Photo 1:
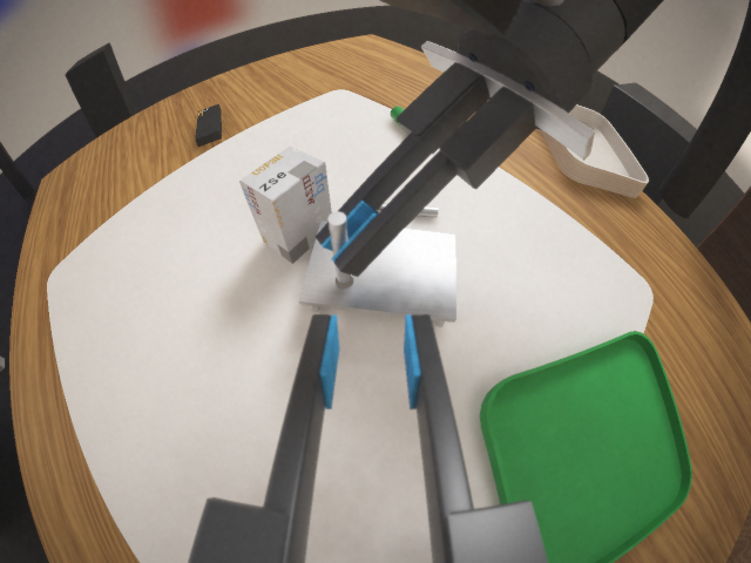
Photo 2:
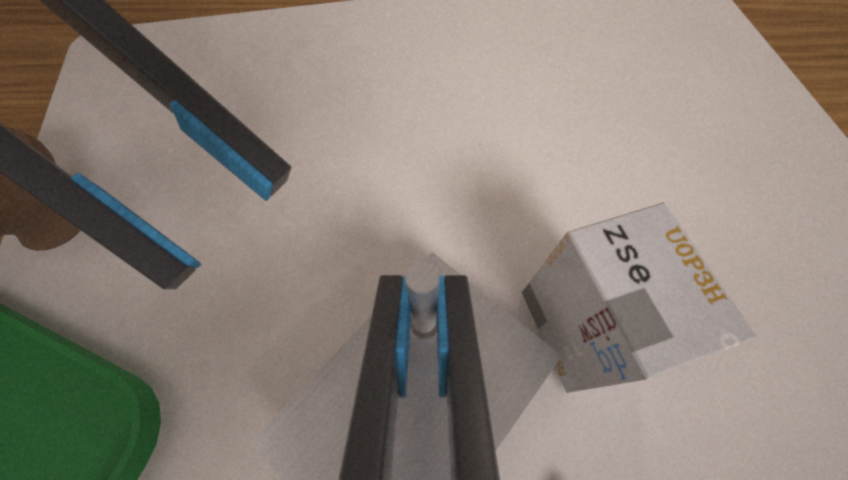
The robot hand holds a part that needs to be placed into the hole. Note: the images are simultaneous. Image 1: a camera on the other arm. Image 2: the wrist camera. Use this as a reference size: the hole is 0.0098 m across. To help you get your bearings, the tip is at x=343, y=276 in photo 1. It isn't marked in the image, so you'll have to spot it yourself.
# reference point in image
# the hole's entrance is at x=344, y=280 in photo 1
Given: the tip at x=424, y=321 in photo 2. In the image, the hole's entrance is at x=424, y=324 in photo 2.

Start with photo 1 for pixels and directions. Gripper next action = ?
It's lined up and straight, so guide it straight in.
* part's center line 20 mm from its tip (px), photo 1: x=341, y=255
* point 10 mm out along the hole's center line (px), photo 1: x=343, y=270
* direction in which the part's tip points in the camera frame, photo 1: [-0.02, 0.52, 0.85]
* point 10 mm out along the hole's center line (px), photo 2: x=423, y=317
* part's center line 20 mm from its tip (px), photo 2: x=423, y=306
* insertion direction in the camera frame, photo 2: [0.00, 0.43, 0.90]
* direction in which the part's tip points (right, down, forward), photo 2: [0.00, 0.43, 0.90]
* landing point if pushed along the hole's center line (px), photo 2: x=424, y=323
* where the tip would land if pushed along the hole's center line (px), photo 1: x=344, y=280
